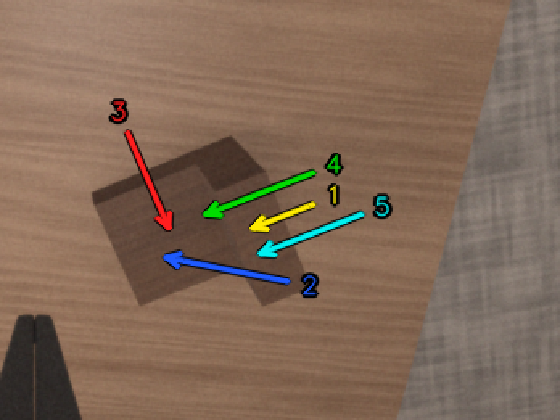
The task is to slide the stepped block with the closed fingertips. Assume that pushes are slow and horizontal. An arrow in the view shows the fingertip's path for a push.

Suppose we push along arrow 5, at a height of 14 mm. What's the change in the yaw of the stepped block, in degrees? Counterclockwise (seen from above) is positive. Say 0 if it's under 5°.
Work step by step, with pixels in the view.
The push goes from (361, 214) to (260, 253).
In the view, it goes mostly left.
The center of mass is at (208, 222).
The push's line passes below the center of mass.
Pushing left, below the center of mass, turns it clockwise.
Answer: -21
